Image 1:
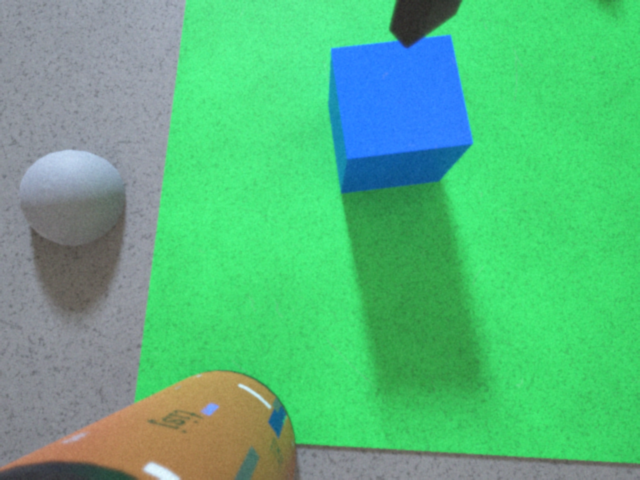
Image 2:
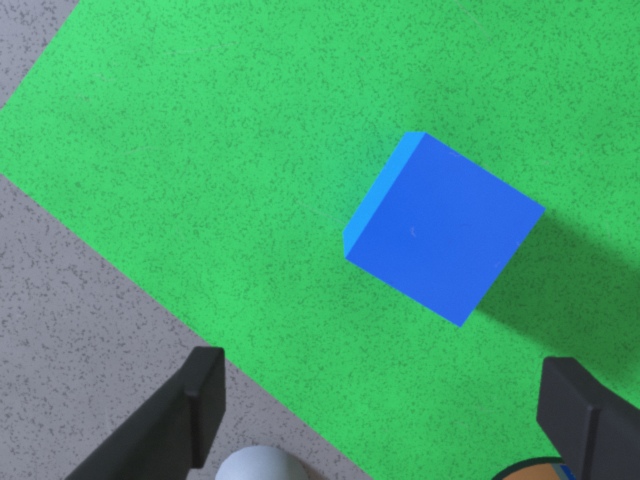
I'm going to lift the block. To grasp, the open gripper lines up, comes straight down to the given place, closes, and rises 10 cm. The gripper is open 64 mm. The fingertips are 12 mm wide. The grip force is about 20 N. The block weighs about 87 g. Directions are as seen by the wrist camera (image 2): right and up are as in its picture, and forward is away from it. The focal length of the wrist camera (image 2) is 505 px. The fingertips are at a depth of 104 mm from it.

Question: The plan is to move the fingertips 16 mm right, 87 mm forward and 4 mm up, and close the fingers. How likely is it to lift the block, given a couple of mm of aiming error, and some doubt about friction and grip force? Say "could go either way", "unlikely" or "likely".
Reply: unlikely

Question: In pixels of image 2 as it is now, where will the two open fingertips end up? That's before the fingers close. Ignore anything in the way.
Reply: [310, 305] and [480, 309]

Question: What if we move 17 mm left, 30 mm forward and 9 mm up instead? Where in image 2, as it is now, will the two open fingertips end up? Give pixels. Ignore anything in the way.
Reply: [183, 313] and [424, 319]

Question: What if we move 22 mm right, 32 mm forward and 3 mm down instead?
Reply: [328, 358] and [569, 366]

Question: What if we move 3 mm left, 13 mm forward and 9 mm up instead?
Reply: [225, 327] and [502, 335]

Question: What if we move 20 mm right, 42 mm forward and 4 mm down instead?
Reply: [320, 352] and [542, 359]
